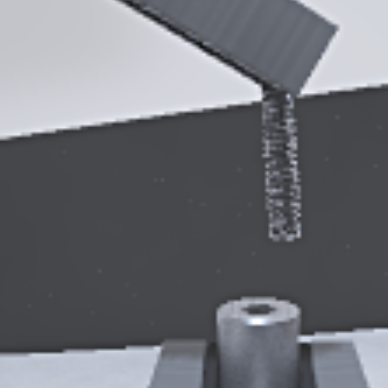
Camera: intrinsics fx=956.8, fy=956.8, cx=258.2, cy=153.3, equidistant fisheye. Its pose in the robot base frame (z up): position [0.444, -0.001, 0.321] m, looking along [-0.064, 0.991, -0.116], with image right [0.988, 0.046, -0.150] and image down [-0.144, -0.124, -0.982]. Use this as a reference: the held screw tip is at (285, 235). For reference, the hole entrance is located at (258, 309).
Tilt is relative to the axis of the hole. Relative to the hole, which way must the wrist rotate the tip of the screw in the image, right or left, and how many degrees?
Left, 4 degrees
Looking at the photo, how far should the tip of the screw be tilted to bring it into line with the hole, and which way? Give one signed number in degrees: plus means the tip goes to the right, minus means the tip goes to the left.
-4°
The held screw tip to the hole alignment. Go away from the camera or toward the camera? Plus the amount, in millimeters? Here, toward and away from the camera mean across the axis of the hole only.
Hard to tell from this view: somewhere between 9.0 mm toward and 2.0 mm away. A closer look or another angle would help.
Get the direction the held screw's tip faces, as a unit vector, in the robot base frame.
[-0.09, 0.07, -0.99]
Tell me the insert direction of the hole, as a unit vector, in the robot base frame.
[-0.15, 0.00, -0.99]
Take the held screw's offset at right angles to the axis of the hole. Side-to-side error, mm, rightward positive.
5.0 mm
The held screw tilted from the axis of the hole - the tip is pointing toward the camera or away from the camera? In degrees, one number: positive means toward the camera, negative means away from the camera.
-4
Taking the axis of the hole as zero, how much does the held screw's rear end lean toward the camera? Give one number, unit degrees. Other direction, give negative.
4
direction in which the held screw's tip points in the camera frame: [0.07, 0.98, 0.19]
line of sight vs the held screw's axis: 74°
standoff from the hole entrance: 13.5 mm
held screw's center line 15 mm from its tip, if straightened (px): (286, 154)
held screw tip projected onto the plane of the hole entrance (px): (285, 305)
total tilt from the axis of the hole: 5°
